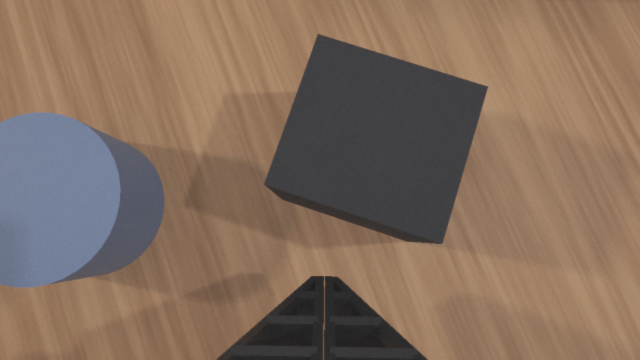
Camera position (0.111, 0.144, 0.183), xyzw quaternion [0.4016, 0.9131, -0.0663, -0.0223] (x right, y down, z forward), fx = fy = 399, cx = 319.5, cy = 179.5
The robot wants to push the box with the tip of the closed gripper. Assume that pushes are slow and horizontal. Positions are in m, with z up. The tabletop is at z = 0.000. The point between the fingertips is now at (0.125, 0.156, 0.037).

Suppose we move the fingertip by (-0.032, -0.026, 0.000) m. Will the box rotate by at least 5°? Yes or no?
Yes

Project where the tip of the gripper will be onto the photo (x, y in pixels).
(330, 172)

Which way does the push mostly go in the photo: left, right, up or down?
up

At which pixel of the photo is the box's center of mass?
(368, 152)
